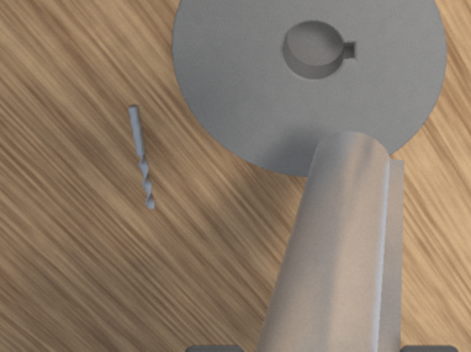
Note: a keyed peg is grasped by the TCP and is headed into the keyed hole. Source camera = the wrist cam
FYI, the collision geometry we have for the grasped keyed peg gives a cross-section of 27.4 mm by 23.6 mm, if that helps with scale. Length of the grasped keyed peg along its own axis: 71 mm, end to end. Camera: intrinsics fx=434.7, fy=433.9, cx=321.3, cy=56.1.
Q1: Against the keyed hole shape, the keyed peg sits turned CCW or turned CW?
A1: CW
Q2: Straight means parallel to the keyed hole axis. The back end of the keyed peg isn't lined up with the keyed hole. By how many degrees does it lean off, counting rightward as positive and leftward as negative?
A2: -6.5°
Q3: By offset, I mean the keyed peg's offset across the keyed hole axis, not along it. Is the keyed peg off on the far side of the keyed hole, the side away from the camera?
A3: Yes
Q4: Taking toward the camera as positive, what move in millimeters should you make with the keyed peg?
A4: 18.2 mm
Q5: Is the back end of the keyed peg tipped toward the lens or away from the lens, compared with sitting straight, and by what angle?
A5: Away from the lens, 5.7°
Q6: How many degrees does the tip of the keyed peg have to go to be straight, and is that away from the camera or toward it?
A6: 5.7°, away from the camera
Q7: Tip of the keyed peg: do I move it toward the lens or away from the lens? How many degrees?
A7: Away from the lens, 5.7°
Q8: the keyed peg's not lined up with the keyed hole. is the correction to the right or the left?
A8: to the left
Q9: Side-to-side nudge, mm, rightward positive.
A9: -16.6 mm
